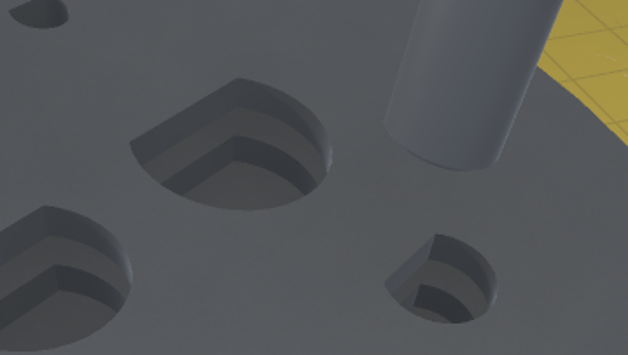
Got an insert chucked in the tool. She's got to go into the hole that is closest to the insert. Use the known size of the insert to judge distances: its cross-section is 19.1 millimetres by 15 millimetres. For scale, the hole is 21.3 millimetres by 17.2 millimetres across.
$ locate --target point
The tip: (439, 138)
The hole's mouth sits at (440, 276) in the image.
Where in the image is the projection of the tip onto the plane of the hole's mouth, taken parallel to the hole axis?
(407, 255)
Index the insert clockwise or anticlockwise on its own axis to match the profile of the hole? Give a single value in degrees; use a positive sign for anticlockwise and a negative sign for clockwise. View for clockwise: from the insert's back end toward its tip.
11
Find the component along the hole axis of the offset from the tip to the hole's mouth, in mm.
26.2 mm
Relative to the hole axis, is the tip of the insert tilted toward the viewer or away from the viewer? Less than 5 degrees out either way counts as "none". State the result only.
Toward
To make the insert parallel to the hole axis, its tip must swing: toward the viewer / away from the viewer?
Away
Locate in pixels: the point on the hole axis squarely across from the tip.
(477, 163)
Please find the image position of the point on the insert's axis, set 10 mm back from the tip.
(460, 79)
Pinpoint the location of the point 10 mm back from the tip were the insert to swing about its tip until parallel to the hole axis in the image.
(454, 84)
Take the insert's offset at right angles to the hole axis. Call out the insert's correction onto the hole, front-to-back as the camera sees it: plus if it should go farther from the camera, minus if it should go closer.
-2.7 mm
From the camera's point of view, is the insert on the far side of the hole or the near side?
The far side
